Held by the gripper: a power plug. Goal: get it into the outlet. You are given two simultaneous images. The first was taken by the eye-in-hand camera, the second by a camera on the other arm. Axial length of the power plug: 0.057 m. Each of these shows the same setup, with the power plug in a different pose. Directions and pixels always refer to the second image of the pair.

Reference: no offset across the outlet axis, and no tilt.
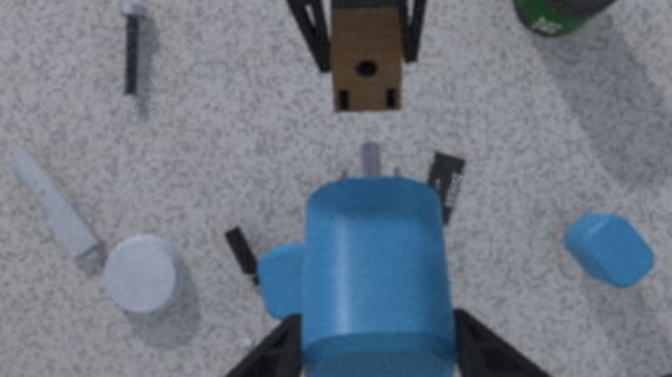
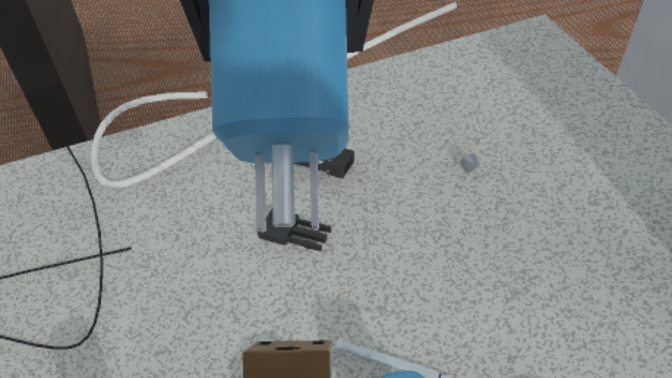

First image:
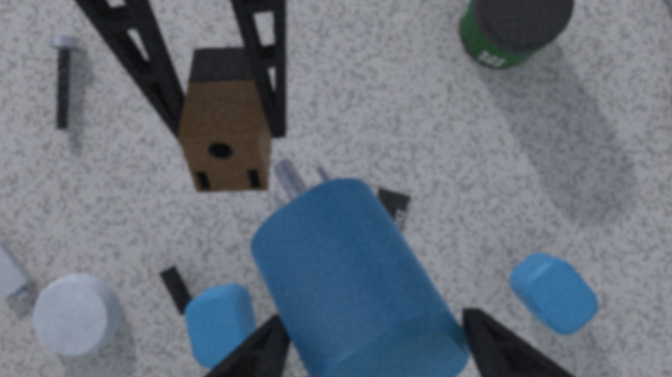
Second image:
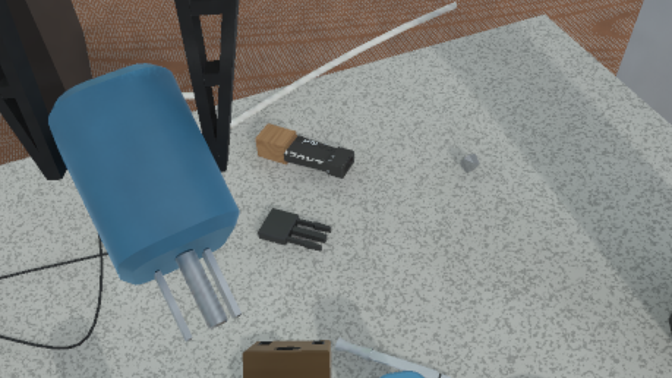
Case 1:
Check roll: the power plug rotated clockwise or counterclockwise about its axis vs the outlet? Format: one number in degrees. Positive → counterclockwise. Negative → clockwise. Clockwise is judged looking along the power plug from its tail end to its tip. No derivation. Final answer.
20

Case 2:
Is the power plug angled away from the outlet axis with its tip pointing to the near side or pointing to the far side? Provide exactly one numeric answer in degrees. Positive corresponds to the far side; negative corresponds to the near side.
-4
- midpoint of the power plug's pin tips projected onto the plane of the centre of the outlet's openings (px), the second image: [216, 346]
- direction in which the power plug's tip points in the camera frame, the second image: [0.44, 0.90, -0.04]
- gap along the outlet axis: 4.4 mm
